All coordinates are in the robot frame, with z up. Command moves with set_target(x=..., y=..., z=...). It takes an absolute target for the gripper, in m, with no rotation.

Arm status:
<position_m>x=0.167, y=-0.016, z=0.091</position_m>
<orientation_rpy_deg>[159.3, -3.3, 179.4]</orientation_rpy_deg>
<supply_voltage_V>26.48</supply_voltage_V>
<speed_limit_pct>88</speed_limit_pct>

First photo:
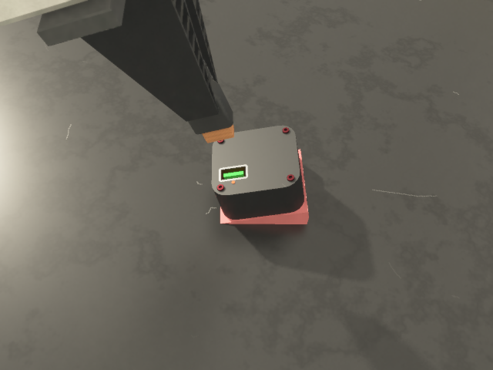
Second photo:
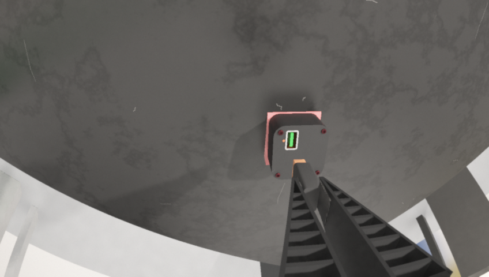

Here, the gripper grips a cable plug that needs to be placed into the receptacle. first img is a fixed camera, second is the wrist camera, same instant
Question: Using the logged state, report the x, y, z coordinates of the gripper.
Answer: x=0.167, y=-0.016, z=0.091
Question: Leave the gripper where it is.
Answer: set_target(x=0.167, y=-0.016, z=0.091)
